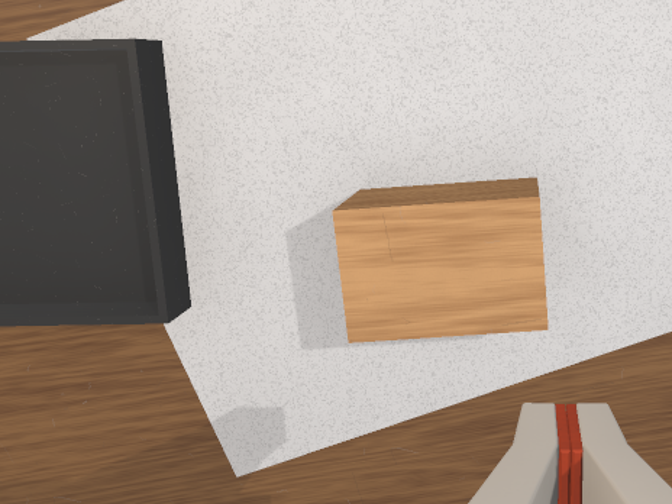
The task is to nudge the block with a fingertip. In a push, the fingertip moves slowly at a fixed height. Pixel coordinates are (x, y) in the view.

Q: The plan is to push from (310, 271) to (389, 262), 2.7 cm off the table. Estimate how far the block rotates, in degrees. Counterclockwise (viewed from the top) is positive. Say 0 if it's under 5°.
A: 0
